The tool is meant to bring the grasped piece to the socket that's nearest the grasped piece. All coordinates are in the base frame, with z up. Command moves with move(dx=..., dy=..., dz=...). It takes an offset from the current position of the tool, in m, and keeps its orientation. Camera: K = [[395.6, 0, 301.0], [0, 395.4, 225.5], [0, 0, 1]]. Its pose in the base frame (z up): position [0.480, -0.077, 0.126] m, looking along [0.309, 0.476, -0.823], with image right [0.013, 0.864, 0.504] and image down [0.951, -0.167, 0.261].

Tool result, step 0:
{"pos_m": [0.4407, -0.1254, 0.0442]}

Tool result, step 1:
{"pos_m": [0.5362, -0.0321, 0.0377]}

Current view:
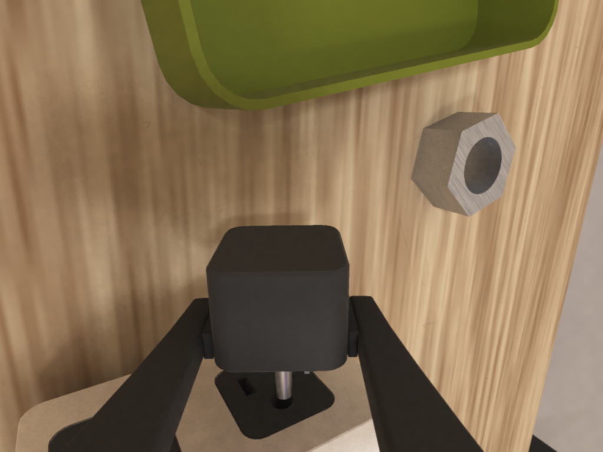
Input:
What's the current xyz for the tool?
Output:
[0.5362, -0.0321, 0.0377]
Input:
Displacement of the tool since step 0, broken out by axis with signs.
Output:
[0.0955, 0.0933, -0.0065]
